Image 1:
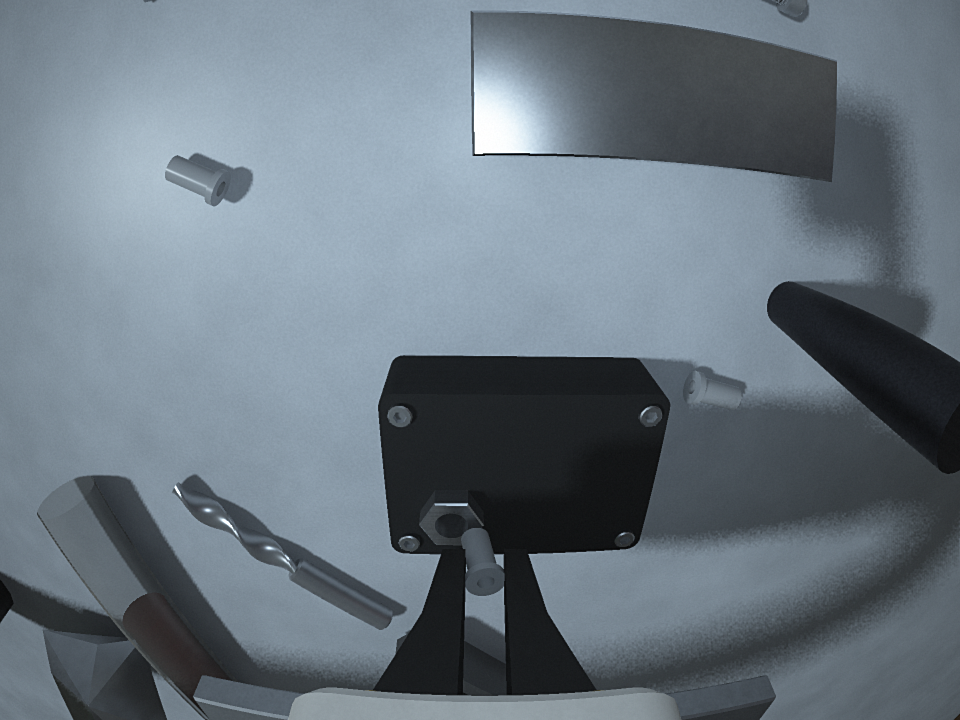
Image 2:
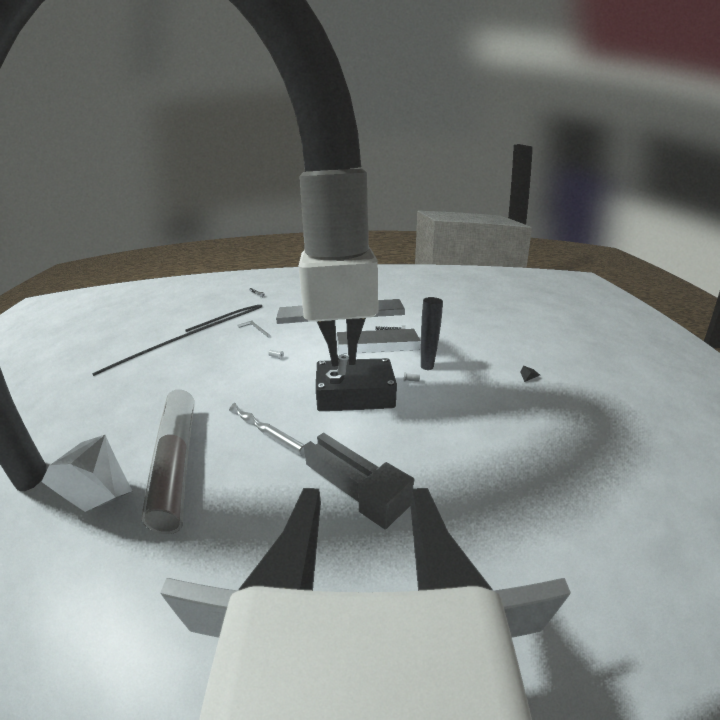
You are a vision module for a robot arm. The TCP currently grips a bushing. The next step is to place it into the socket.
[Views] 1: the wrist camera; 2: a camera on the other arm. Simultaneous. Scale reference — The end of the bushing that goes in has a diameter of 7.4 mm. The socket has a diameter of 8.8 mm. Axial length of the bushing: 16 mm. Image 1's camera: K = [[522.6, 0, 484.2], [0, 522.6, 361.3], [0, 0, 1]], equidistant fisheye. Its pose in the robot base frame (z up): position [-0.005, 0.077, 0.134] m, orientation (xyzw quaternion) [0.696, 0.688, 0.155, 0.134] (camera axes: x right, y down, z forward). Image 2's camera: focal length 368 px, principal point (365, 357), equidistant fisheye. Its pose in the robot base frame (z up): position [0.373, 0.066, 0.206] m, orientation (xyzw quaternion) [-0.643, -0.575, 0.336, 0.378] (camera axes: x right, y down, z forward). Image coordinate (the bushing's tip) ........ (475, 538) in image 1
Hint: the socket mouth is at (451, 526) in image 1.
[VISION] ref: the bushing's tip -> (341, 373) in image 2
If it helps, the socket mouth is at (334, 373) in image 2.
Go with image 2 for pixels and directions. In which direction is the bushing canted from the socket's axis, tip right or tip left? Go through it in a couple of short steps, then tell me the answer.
Tip at (341, 373)
10 mm back along its center line: (342, 363)
If it were straight, that would be at (341, 363)
The difference has a component of 1.6 px right
At about 1.13 px/mm, that's 1.6 / 1.13 = 1.4 mm
Its back end leans asin(1.4 / 10) = 8° that way, so its tip points left
So: Left
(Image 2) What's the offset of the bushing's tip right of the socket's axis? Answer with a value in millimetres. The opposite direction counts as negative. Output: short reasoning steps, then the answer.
Tip at (341, 373), socket at (334, 373)
Gap along the axis ≈ 1.9 mm
Pushed straight in, it lands at (341, 375)
Its miss has a component of 6.8 px right
Scale that way ≈ 1.1 px/mm
Offset = 6.8 / 1.1 = 6.2 mm
So: 6.2
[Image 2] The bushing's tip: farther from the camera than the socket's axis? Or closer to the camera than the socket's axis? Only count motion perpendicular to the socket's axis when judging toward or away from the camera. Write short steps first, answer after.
Image 2: tip at (341, 373), socket at (334, 373)
Image 1: tip at (475, 538), socket at (451, 526)
Let g be the gap along the axis, d the offset away from image 2's camera, and s the offset to the right in image 2
s ≈ 6.2 mm
In image 2 it looks 0.3 mm out along the axis: 0.85 g + 0.53 d - 0.01 s = 0.3
In image 1 it looks 3.0 mm out along the axis: 0.66 g - 0.75 d - 0.03 s = 3.0
Solving: g = 2.0 mm, d = -2.5 mm
So: Closer
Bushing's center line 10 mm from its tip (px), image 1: (481, 564)
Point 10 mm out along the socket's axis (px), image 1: (450, 552)
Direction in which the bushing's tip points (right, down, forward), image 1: [-0.17, -0.38, 0.91]
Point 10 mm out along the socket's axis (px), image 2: (334, 364)
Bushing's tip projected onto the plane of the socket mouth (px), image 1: (474, 533)
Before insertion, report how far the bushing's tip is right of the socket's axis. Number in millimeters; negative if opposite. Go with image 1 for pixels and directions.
6.2
